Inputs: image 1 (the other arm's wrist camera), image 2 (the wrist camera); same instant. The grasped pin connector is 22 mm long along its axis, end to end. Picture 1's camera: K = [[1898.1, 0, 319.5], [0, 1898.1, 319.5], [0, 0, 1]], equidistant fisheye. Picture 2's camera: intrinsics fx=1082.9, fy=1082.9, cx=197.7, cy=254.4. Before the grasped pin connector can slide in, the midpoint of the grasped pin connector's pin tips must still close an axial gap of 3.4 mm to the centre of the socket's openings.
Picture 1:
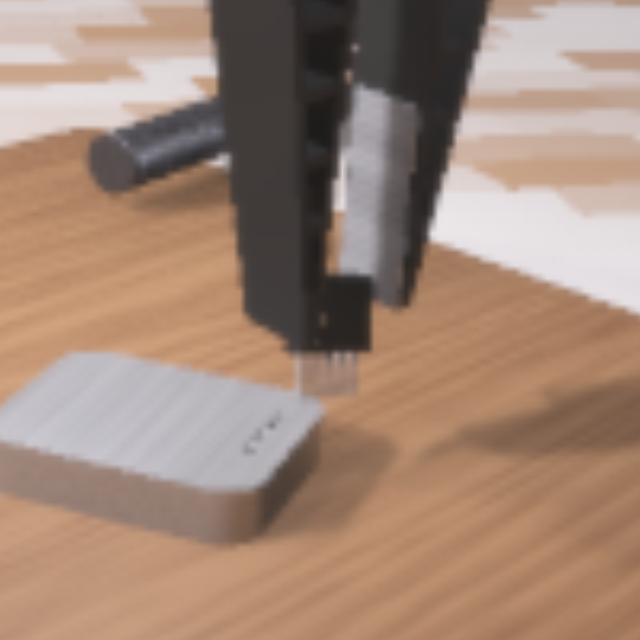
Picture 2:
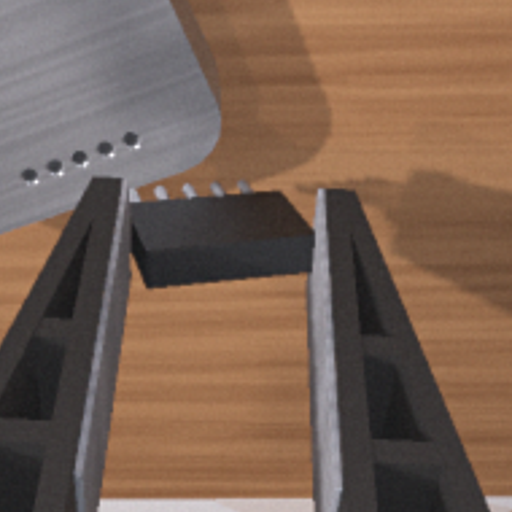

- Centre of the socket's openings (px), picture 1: (264, 432)
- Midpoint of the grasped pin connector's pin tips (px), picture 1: (325, 397)
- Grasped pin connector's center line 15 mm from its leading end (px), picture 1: (329, 314)
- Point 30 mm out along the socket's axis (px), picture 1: (275, 272)
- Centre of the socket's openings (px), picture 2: (80, 158)
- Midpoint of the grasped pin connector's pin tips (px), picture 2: (187, 189)
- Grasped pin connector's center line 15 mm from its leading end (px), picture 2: (217, 236)
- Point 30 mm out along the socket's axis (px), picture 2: (55, 320)
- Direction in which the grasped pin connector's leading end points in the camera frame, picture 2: [-0.22, -0.40, 0.89]
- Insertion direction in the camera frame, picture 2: [0.00, -0.62, 0.78]
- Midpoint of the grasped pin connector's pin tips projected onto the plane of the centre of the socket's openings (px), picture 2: (188, 173)
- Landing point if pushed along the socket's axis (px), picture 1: (324, 415)

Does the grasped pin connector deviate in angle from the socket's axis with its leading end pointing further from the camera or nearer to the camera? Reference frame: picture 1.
Nearer

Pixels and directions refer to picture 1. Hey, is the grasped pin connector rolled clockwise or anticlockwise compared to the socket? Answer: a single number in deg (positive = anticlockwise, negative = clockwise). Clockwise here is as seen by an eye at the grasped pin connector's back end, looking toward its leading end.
-24.0

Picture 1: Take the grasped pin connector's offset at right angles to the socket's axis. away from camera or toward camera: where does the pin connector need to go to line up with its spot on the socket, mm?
toward camera, 8.8 mm

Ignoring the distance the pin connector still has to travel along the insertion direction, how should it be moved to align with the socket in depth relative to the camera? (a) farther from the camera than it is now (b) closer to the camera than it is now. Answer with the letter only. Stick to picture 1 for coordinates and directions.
b

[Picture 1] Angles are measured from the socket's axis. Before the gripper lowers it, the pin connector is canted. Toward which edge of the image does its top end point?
Left

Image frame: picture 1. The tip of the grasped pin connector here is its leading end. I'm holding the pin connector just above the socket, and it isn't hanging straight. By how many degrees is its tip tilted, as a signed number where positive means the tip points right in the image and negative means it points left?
2.0°

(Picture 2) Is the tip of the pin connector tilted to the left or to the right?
The tip is tilted to the left.

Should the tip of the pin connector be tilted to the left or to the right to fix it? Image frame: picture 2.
The tip should be tilted to the right.
